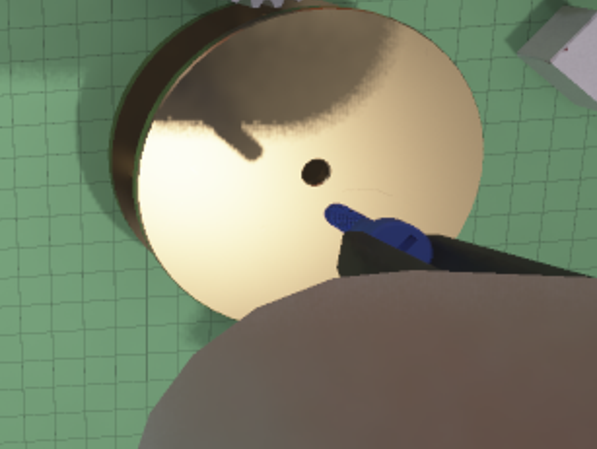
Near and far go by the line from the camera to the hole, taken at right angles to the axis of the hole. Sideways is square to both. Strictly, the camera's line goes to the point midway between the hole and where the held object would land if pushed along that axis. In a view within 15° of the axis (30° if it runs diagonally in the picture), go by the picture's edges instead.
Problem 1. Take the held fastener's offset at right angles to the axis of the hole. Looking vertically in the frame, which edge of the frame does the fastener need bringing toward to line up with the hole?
The top edge
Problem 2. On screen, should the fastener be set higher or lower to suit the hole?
higher
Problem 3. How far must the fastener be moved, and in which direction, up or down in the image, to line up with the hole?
5 mm up
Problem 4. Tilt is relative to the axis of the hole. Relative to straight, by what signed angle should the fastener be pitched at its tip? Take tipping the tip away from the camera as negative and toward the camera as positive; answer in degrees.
+20°
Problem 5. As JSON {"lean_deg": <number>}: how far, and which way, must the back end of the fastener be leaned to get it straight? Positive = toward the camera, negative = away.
{"lean_deg": -20}
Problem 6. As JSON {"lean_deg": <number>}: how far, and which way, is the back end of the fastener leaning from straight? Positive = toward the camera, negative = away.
{"lean_deg": 20}
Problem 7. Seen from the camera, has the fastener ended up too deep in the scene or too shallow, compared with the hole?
Too shallow
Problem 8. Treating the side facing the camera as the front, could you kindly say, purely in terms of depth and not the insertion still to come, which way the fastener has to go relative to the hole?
Toward the back
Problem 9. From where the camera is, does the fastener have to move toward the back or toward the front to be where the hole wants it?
back
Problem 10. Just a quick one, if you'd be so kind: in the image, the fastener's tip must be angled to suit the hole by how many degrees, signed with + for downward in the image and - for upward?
-2°
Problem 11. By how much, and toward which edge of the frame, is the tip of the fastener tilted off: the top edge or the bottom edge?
2° toward the bottom edge
